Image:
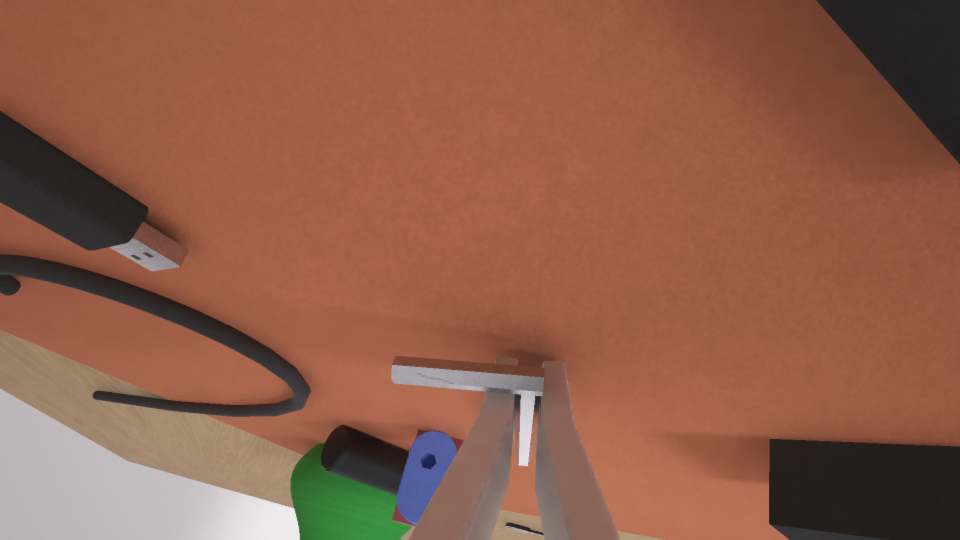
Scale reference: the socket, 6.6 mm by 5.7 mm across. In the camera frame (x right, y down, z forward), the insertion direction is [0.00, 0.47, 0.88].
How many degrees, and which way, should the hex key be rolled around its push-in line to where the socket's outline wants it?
8° clockwise.
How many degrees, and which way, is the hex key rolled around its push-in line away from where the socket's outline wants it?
8° counterclockwise.
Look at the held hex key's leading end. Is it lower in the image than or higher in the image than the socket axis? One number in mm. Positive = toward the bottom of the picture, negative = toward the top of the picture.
5
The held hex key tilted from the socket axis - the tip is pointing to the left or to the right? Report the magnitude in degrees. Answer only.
3° right
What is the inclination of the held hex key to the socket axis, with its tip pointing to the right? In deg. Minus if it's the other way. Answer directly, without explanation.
3
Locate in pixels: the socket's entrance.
x=428, y=461
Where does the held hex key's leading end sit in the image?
x=523, y=457
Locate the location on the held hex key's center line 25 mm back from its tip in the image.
x=524, y=441
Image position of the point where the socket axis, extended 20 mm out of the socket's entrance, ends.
x=423, y=450
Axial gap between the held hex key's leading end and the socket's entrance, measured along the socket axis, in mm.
Unclear when looking along the axis: probably 20 to 45 mm. A side view would settle it.
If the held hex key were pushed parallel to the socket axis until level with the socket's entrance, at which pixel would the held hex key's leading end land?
x=518, y=473
